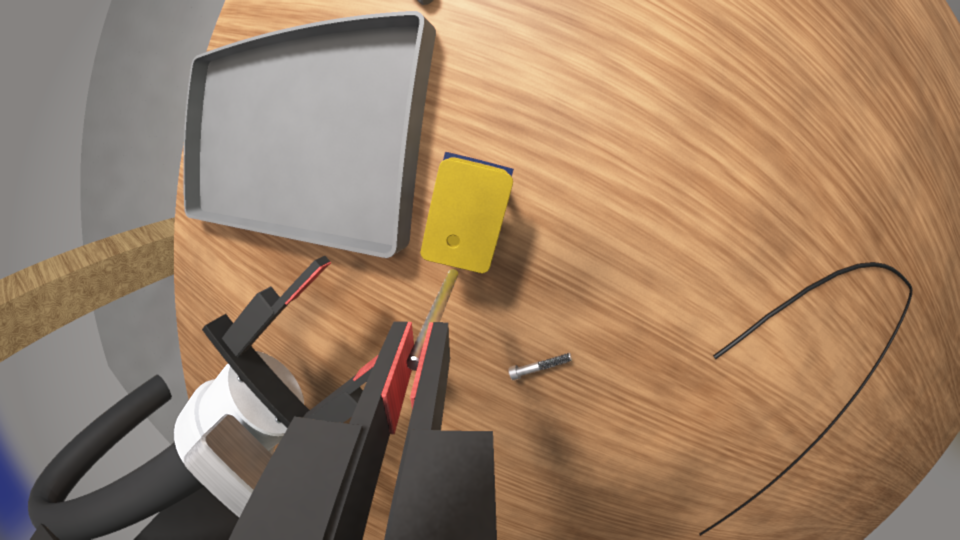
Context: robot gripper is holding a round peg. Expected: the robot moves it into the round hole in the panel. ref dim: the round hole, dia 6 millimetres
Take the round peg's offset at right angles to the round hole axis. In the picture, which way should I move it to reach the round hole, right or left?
left
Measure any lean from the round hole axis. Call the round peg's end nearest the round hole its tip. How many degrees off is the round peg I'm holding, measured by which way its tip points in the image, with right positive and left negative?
5°
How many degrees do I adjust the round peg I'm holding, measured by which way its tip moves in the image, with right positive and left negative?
-5°
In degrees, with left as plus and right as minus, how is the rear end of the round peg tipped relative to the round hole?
+5°
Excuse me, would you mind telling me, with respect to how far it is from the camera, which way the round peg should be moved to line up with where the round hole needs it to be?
Nearer the camera
